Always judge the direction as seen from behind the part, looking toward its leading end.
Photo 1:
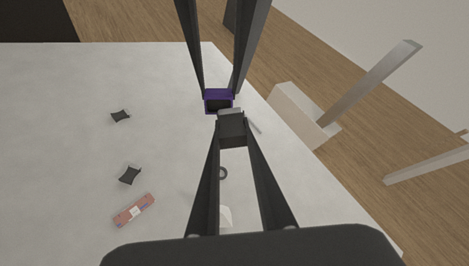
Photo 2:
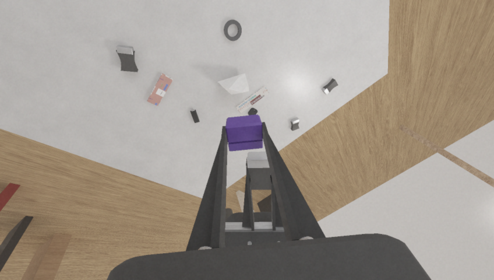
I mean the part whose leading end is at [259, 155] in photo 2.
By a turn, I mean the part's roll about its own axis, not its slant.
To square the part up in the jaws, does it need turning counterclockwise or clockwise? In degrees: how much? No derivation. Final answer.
Clockwise, 3°
